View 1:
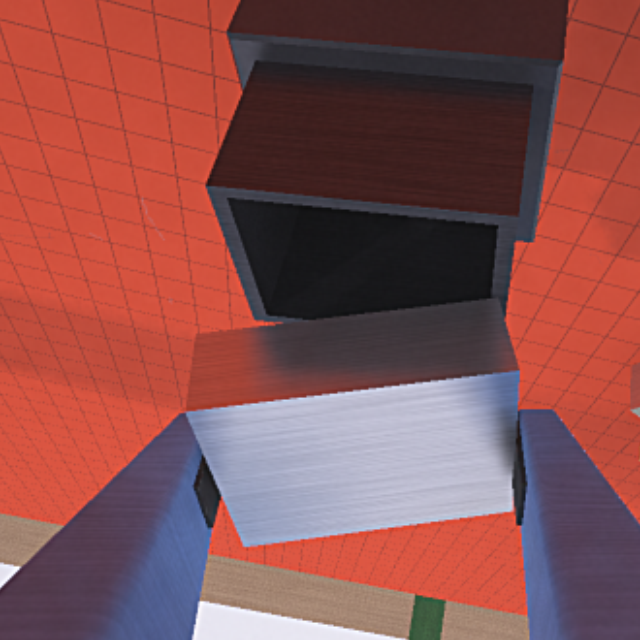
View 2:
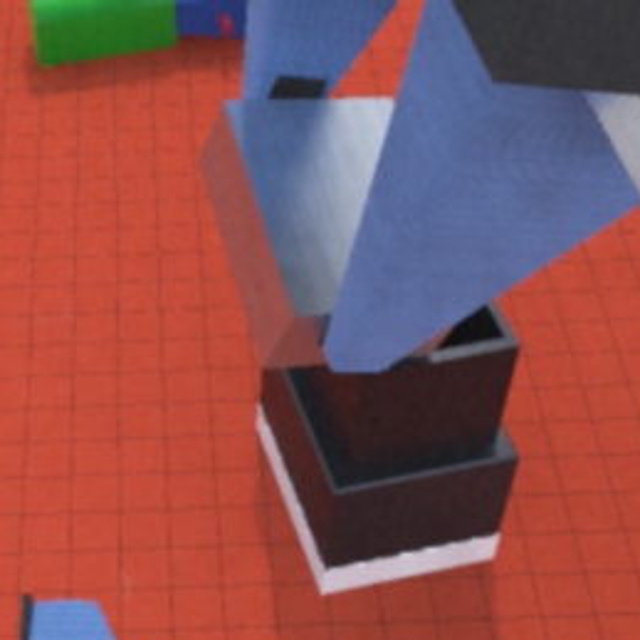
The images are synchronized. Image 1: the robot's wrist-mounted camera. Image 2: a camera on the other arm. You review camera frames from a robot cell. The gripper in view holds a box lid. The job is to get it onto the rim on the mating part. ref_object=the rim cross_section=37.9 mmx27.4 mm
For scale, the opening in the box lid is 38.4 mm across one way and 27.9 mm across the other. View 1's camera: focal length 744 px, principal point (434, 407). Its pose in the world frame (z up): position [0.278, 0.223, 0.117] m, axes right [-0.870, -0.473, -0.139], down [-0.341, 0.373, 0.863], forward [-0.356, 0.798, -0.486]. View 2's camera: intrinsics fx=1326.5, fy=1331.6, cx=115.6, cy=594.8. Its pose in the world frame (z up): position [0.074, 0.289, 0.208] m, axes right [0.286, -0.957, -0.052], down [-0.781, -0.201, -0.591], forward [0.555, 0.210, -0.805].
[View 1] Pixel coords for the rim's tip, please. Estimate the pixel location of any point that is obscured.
(368, 275)
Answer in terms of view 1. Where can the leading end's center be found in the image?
(361, 391)
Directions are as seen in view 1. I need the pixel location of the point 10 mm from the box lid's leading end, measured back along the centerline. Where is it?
(366, 442)
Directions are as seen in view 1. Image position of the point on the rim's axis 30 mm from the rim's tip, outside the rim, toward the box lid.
(321, 477)
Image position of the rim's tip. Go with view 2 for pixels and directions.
(401, 285)
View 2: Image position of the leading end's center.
(311, 258)
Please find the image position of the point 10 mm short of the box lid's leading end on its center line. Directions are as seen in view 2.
(334, 219)
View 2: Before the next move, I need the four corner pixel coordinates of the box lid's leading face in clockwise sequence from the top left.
(197, 162), (357, 158), (429, 356), (261, 370)
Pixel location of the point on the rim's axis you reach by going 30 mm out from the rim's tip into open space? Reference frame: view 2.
(425, 132)
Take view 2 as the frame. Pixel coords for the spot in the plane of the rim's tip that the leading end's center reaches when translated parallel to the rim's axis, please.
(308, 299)
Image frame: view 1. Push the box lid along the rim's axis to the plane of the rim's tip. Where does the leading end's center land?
(372, 343)
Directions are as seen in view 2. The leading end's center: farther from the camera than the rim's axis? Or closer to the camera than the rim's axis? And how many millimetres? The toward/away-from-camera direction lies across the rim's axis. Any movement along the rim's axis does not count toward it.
6 mm closer
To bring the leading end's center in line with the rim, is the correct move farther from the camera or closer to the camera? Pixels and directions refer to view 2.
farther
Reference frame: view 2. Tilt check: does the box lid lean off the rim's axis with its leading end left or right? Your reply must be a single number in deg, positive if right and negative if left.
-18.3
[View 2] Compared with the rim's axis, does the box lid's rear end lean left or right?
right
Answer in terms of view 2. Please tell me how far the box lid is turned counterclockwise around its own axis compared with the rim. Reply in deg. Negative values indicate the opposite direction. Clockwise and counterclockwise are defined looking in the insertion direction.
2.5
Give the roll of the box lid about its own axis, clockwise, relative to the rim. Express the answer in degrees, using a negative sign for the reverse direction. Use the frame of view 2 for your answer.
-2.5
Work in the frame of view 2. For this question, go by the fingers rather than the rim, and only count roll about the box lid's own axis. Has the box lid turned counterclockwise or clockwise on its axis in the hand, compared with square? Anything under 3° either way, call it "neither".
neither
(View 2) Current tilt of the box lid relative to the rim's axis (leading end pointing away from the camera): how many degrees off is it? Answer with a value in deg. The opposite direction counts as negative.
9.2
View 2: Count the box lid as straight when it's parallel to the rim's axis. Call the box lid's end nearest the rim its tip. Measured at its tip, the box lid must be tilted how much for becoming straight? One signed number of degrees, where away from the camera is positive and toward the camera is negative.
-9.2°
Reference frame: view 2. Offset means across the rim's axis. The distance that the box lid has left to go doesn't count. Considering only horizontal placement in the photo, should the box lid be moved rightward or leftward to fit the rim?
It should be moved rightward.
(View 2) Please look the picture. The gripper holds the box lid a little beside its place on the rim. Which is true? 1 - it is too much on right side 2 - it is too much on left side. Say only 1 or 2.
2
